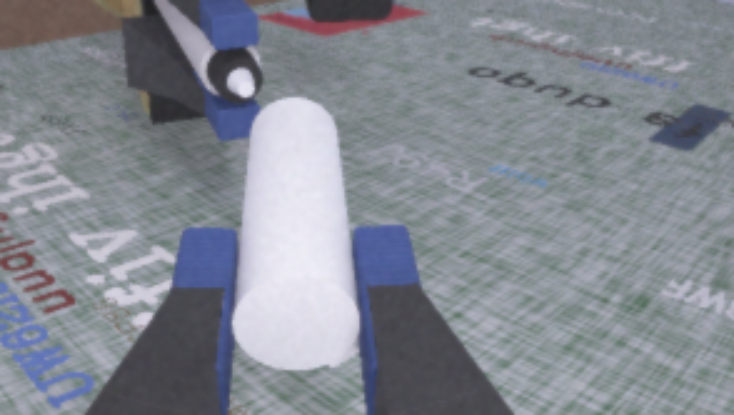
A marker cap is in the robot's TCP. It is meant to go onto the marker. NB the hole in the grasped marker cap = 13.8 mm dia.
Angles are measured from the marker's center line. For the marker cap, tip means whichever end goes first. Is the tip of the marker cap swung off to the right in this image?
Yes.

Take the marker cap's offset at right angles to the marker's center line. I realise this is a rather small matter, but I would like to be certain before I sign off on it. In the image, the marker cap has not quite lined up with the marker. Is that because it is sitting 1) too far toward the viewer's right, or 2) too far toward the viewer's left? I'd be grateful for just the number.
1
